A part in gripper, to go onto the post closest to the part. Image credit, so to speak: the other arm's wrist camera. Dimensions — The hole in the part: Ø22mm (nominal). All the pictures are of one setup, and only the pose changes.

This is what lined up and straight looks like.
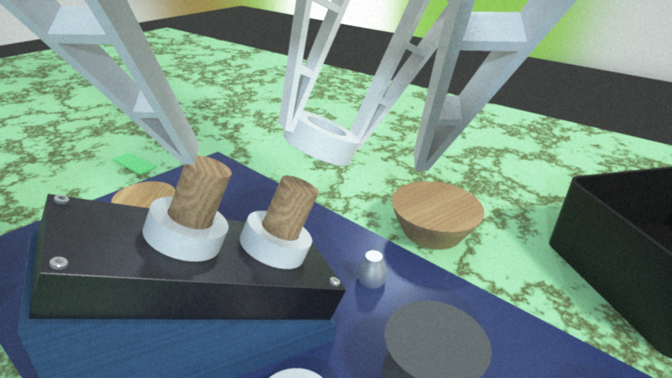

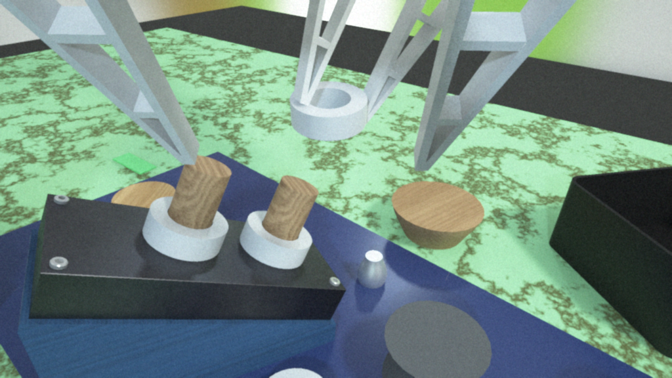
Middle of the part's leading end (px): (328, 121)
